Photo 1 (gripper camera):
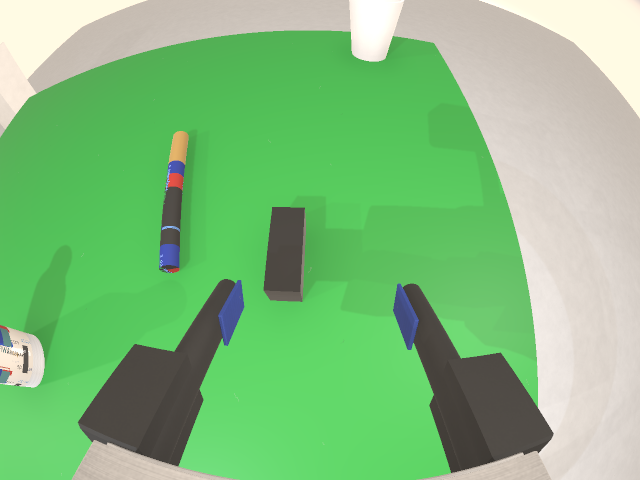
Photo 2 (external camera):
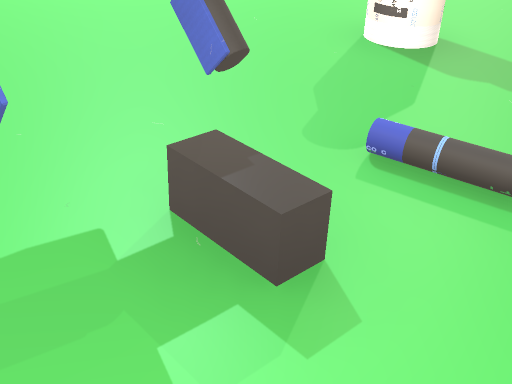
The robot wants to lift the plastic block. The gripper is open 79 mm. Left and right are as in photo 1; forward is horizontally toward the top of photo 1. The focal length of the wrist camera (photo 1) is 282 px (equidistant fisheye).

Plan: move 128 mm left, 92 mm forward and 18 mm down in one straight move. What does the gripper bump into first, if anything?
Nothing

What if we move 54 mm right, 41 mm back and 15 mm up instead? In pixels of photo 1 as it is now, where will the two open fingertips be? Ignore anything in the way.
[352, 376] and [505, 361]

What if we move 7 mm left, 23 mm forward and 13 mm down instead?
[240, 261] and [374, 264]

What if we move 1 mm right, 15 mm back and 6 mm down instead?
[246, 323] and [396, 327]

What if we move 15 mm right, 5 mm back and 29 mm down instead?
[278, 313] and [407, 314]

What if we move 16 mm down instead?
[249, 300] and [387, 303]
